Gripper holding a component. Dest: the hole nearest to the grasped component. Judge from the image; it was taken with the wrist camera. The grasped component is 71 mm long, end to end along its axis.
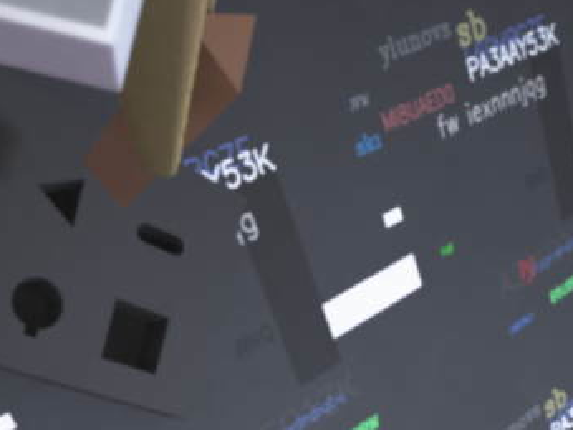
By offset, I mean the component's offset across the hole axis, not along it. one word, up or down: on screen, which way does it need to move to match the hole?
up

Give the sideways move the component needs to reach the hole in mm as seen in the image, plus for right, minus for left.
-6.5 mm

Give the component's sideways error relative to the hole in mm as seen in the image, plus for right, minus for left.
+6.5 mm

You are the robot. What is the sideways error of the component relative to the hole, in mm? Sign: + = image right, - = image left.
+6.5 mm

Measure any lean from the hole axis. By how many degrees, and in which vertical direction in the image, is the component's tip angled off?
5° down

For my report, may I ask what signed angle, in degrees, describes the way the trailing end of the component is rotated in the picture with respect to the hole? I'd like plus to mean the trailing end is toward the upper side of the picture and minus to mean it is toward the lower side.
+5°
